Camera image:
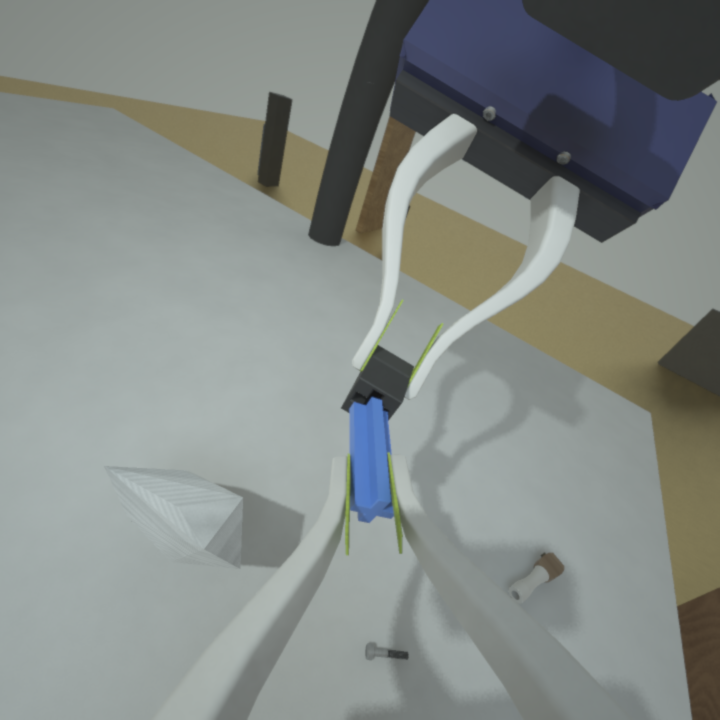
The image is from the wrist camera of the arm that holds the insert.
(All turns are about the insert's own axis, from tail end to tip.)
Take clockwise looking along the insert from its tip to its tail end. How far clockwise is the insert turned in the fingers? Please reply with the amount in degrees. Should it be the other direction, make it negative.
-26
